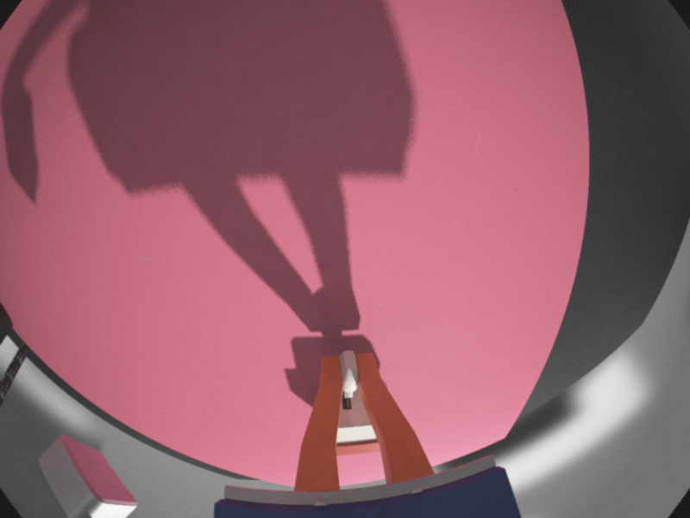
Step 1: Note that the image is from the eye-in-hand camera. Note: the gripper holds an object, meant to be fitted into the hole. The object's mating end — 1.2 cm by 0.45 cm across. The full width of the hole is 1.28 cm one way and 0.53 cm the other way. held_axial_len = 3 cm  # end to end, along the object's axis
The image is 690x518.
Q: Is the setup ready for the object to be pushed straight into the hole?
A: Yes. It's lined up and straight, so slide it straight in.
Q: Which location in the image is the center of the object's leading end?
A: (347,388)
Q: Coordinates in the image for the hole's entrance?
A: (346,400)
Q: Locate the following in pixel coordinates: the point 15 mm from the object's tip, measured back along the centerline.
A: (348,375)
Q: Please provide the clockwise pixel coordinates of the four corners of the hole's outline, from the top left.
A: (341,391), (349,391), (351,409), (343,409)
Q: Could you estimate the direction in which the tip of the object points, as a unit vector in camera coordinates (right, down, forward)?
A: [-0.03, 0.83, 0.55]
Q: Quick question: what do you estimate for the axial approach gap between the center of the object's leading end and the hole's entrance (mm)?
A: 16.0 mm
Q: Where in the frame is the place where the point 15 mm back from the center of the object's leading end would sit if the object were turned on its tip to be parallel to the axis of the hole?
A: (348,375)
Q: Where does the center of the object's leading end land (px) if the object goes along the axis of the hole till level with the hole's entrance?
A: (346,400)
